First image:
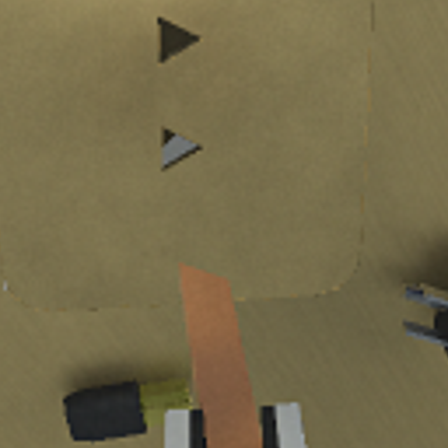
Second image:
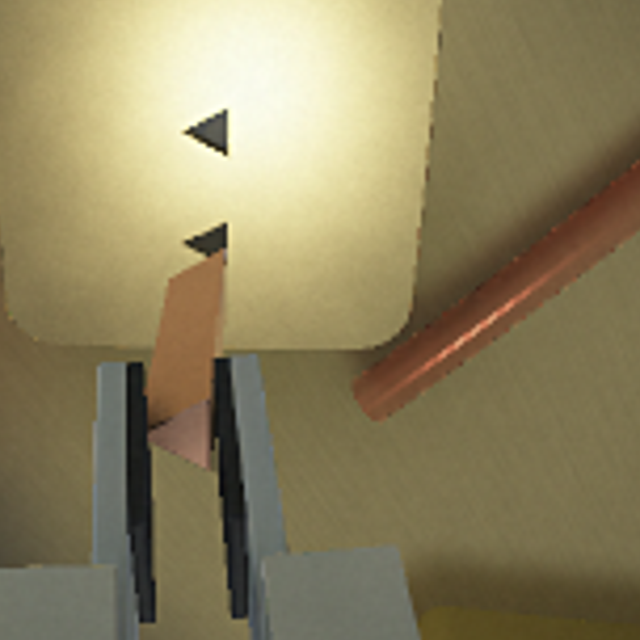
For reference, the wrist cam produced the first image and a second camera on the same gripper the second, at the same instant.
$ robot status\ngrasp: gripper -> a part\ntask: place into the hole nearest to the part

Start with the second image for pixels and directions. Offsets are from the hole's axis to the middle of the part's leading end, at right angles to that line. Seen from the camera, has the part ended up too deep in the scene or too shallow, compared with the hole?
Too shallow

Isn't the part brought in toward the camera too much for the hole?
Yes

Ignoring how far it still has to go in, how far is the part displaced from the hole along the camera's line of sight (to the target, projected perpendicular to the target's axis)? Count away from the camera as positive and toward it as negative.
-3.3 mm

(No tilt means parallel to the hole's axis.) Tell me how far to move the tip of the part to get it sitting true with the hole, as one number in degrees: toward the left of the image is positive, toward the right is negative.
1.9°

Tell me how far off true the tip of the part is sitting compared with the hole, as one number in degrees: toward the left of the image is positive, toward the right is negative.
-1.9°

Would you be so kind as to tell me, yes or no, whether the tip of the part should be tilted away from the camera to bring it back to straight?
No
